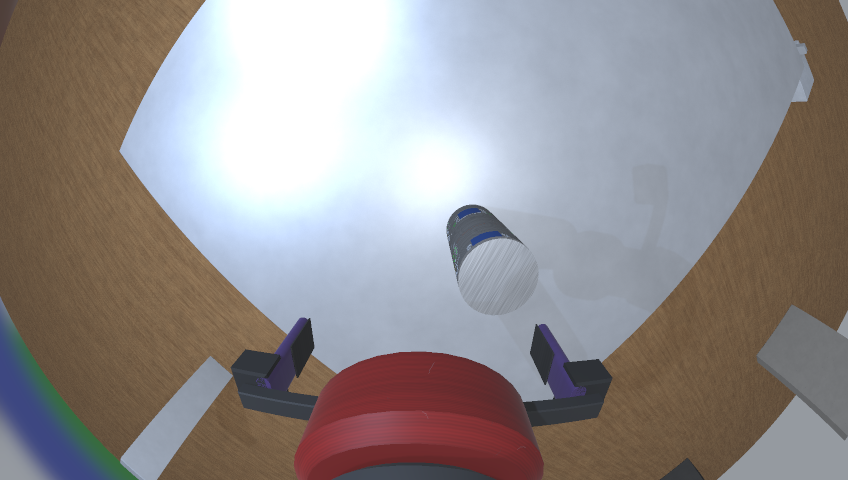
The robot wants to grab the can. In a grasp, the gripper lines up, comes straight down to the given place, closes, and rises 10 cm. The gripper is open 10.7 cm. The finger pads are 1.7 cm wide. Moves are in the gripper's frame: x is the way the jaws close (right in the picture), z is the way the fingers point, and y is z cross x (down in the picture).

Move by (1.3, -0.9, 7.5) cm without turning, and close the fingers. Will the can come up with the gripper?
No

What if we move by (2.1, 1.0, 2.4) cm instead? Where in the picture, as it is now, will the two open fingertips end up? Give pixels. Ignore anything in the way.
(363, 328) and (551, 329)

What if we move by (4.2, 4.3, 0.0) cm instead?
(399, 404) and (584, 396)
